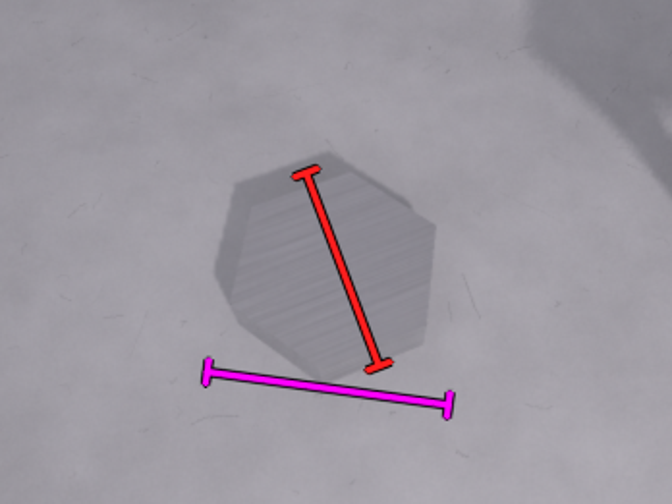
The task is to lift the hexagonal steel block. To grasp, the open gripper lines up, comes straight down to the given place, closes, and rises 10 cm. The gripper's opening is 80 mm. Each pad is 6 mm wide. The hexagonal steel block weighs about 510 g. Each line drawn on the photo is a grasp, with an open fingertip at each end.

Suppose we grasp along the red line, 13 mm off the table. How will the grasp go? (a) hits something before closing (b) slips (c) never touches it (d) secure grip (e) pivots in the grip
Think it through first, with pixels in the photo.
Open fingertips: (306, 172) and (378, 366)
Way in: clear.
The fingers overlap it by 4 mm from their tips.
Width at the pads: 65 mm
Once gripped, the pads press on it head-on.
Weight: about 510 g
Center of mass: (336, 275), 2 mm horizontally from the middle of where it's gripped
The pads can hold that.
Answer: d
